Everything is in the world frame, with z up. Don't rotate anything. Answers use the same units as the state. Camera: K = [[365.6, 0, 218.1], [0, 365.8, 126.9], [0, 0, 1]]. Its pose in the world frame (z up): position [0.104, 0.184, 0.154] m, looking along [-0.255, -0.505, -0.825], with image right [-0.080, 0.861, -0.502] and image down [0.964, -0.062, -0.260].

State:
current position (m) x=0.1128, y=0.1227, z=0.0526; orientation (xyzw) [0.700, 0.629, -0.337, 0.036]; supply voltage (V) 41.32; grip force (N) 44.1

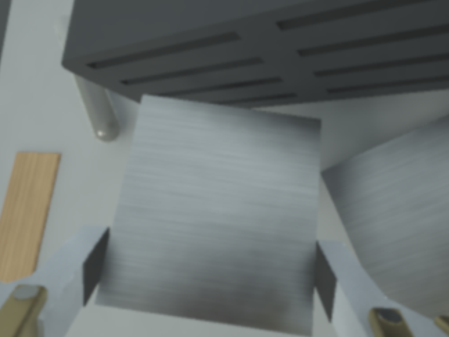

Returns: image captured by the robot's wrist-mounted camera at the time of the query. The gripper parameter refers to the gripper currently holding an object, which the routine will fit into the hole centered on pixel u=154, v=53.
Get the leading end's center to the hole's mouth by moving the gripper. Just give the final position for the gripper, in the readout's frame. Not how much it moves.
x=0.0992, y=0.1051, z=0.0755
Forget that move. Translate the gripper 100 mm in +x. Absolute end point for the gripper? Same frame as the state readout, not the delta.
x=0.2128, y=0.1227, z=0.0526
